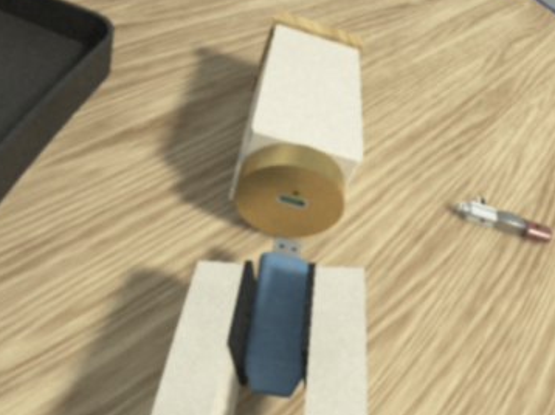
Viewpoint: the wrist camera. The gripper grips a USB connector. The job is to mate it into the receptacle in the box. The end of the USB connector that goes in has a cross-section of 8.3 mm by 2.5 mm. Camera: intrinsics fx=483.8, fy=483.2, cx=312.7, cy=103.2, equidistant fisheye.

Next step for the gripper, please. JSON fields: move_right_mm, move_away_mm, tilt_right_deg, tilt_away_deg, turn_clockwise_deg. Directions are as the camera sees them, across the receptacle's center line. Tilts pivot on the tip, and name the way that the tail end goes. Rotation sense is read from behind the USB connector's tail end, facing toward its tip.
{"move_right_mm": 0.0, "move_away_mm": -0.2, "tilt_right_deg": 0, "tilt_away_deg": 0, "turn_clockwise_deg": 0}
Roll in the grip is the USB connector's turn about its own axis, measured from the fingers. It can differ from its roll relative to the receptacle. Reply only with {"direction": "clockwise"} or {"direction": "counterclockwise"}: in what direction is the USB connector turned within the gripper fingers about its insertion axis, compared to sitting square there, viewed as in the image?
{"direction": "clockwise"}
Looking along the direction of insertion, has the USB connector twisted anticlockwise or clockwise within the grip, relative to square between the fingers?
clockwise
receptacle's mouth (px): [292, 201]
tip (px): [287, 241]
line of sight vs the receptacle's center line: 49°
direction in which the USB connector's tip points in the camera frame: [0.05, -0.60, 0.80]
